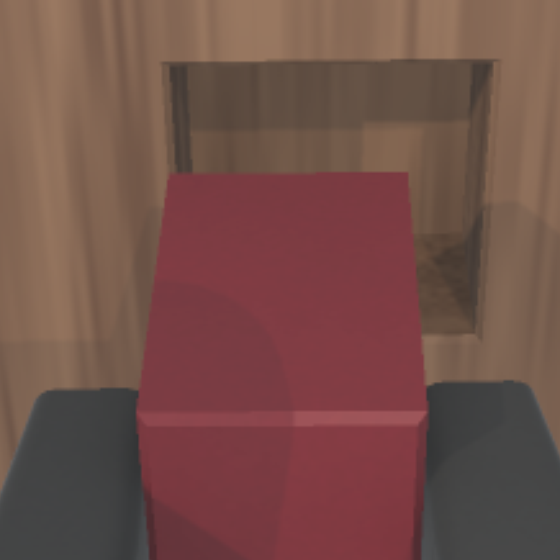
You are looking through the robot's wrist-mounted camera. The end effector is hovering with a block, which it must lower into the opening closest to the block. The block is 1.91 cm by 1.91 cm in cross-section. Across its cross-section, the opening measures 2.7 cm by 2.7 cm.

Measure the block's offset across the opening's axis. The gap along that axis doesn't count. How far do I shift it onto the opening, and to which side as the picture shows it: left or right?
3.5 mm to the right

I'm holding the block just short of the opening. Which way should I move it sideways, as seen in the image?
Right.

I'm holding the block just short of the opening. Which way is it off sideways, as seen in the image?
Left.
